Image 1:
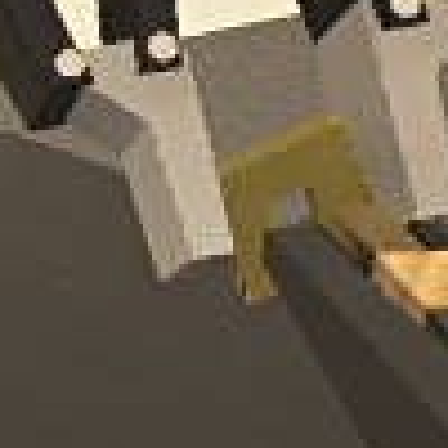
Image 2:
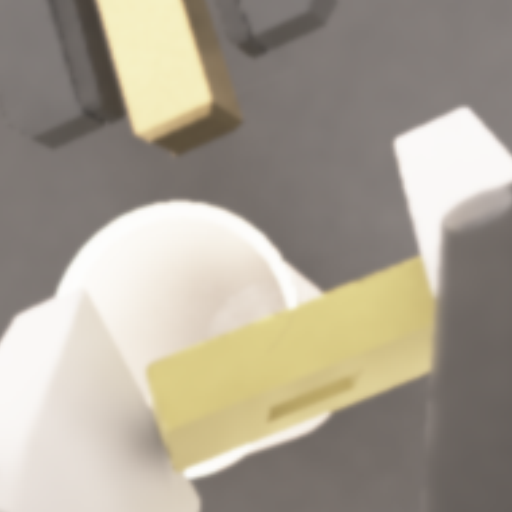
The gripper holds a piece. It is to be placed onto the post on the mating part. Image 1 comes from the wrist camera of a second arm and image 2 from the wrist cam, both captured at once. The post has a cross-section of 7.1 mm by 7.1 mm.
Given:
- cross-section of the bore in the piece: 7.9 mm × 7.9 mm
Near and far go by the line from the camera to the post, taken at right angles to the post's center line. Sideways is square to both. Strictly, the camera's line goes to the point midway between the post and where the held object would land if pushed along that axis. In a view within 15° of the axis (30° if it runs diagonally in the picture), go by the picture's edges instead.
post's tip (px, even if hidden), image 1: (348, 223)
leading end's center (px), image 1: (296, 214)
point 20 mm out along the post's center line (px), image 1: (301, 175)
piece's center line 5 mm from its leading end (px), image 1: (284, 205)
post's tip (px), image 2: (193, 135)
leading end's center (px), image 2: (290, 338)
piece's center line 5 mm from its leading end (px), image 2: (313, 395)
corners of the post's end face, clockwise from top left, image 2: (149, 140), (209, 113), (235, 130), (178, 156)
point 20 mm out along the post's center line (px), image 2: (260, 362)
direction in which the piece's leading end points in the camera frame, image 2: [-0.37, -0.85, 0.37]
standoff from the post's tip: 17.5 mm
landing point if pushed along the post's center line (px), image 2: (231, 148)
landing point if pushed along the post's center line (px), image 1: (336, 260)

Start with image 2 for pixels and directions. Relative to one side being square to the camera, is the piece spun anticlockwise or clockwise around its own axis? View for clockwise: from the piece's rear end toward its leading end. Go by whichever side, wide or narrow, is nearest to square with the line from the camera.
clockwise

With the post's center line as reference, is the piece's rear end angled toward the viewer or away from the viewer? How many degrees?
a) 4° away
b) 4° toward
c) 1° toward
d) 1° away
a

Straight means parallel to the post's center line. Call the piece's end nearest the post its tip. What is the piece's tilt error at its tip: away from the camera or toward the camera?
The tip is off by 4° toward the camera.

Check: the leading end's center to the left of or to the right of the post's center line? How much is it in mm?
2.8 mm right

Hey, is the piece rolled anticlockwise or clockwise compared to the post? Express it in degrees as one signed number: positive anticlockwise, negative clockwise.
-24

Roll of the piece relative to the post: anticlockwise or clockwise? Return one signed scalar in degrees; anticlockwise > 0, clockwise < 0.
-24

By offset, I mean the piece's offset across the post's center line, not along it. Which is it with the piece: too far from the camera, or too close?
Too far from the camera, 5.5 mm.

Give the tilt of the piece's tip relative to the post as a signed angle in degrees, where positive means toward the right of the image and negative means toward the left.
-5°

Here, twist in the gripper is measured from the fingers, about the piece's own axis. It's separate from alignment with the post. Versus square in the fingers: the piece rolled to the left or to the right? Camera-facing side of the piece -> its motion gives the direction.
right

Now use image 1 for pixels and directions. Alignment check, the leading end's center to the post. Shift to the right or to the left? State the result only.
right

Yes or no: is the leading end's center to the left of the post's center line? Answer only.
yes
